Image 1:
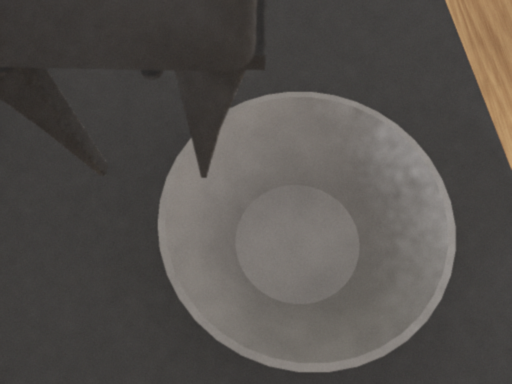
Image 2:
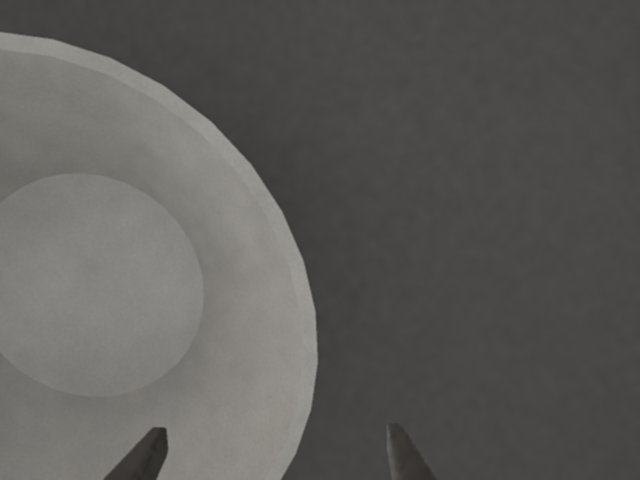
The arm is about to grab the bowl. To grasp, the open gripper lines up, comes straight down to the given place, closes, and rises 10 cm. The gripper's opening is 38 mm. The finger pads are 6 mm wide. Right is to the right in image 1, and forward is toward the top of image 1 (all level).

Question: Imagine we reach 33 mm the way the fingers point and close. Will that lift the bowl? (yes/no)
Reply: no
